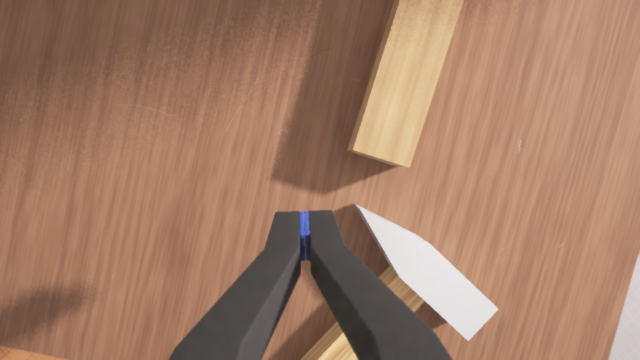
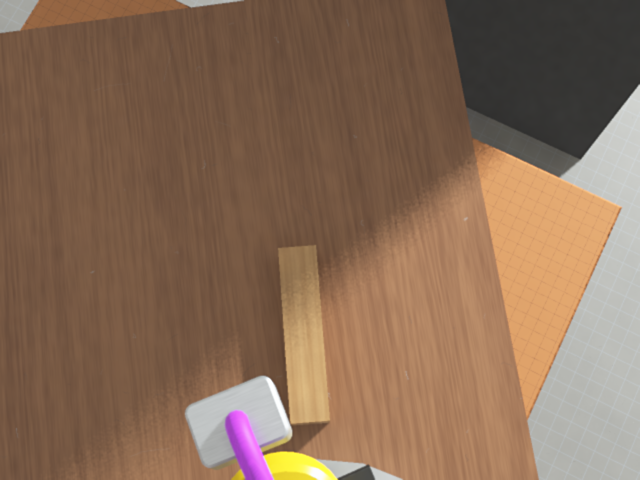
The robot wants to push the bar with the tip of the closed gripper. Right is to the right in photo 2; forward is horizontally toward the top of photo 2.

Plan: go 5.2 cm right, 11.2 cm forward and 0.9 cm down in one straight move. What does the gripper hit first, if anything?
Nothing
